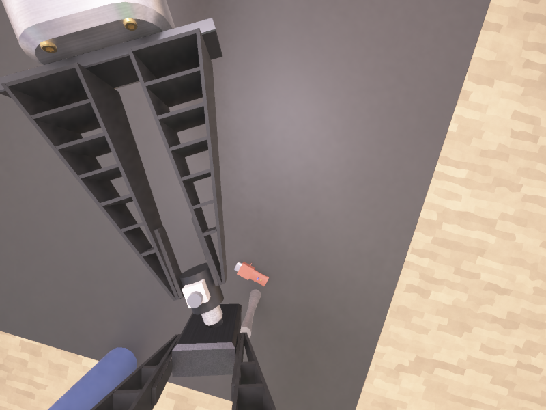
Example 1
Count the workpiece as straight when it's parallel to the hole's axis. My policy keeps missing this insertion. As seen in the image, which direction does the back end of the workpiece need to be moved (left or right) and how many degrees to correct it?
Right, 18.6 degrees
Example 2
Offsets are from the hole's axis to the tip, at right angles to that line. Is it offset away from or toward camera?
Toward
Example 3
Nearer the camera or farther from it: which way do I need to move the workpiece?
Farther from it.
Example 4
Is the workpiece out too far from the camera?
No
